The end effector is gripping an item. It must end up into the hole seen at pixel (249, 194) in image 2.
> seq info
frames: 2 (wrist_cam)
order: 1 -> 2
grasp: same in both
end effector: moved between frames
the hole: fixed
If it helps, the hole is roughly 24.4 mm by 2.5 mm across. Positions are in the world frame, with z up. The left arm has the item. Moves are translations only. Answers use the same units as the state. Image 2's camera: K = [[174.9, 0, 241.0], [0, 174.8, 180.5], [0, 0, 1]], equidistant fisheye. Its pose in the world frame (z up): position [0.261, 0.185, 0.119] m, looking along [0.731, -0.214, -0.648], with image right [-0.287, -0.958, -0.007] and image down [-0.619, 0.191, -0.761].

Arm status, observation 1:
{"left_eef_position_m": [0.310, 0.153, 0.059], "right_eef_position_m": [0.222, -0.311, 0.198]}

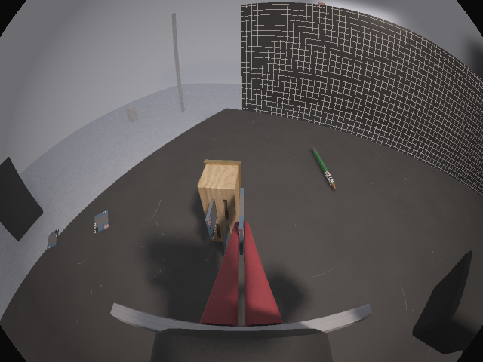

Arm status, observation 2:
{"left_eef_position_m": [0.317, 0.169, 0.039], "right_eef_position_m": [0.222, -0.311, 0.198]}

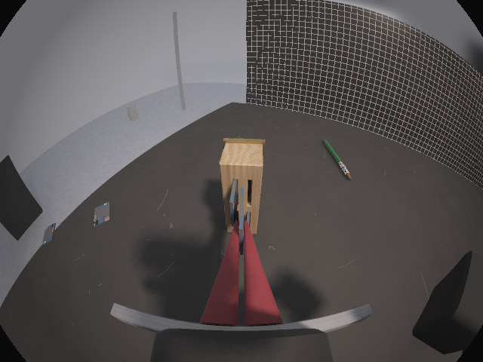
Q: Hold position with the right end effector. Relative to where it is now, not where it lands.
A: [0.000, 0.000, 0.000]
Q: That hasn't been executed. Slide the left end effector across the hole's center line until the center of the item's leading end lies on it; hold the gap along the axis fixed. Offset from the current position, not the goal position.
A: [-0.002, -0.004, 0.000]
